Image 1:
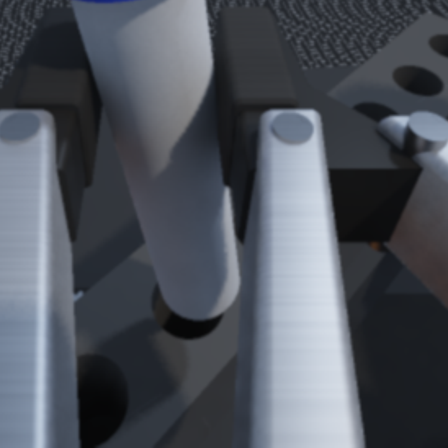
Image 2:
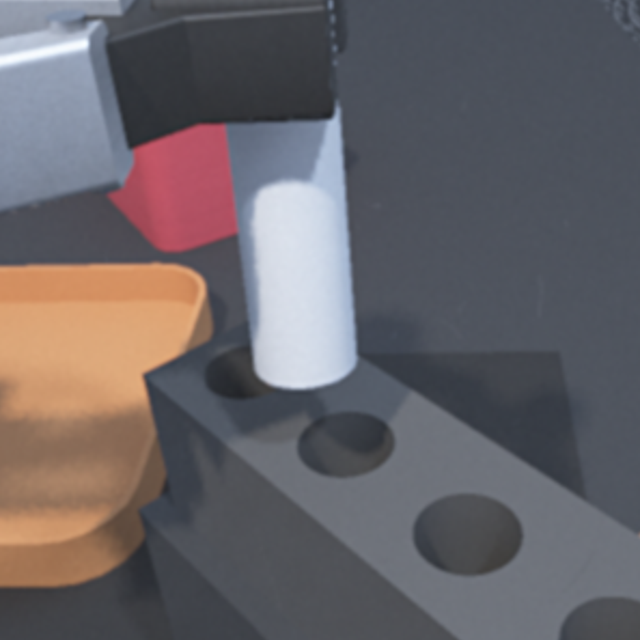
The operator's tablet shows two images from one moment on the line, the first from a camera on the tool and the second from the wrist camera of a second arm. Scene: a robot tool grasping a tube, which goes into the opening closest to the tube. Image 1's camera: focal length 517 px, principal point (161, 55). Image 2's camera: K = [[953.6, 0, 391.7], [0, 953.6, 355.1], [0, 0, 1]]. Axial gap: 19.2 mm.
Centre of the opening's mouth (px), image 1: (187, 301)
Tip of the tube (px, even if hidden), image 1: (199, 281)
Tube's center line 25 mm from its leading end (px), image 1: (185, 212)
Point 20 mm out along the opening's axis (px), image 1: (190, 256)
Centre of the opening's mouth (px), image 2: (346, 443)
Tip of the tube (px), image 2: (306, 367)
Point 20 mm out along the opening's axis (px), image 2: (337, 356)
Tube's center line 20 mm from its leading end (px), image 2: (295, 259)
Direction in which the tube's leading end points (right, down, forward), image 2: [0.04, 0.88, 0.47]
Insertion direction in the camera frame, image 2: [0.04, 0.80, 0.60]
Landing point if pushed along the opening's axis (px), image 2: (316, 450)
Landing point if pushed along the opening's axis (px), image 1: (196, 323)
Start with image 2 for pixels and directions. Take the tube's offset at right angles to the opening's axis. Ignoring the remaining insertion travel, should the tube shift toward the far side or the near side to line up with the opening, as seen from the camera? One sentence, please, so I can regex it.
It should shift toward the far side.
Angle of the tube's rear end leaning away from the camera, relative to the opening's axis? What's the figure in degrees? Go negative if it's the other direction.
+9
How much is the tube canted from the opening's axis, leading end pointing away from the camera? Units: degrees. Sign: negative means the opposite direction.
-9
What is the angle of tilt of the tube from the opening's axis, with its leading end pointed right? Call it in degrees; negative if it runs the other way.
-1
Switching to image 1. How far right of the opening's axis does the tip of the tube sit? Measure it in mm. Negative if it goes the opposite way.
+2.4
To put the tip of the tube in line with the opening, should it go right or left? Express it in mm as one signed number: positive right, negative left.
-2.4
